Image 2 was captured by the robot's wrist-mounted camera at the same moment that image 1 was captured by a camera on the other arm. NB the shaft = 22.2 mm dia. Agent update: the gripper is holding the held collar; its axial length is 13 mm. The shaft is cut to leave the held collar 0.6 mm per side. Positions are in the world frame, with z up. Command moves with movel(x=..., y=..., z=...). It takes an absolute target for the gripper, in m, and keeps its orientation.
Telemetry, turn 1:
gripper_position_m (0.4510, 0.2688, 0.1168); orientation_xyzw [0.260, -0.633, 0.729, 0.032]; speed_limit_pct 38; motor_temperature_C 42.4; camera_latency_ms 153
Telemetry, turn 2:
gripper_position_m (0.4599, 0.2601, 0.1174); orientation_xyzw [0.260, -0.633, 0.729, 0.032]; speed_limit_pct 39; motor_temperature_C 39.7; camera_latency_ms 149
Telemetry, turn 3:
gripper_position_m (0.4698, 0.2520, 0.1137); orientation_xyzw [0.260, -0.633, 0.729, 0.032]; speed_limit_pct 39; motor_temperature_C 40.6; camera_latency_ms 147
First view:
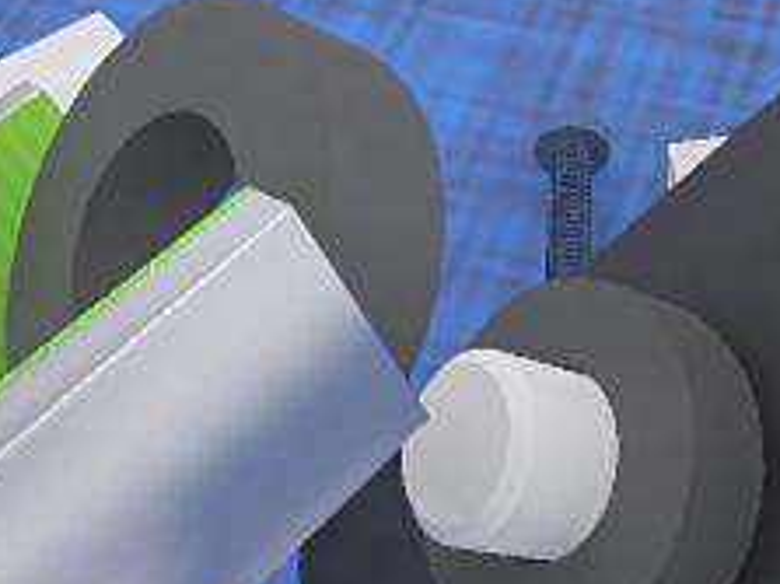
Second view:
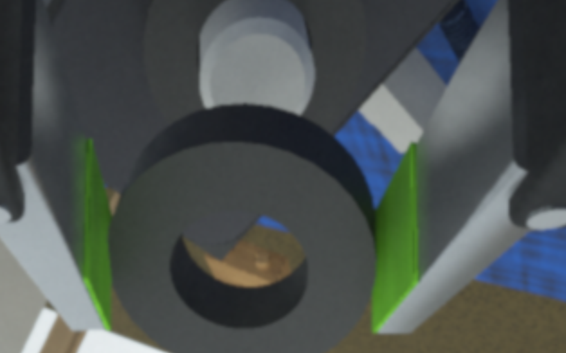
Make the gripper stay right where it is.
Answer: movel(x=0.4698, y=0.2520, z=0.1137)
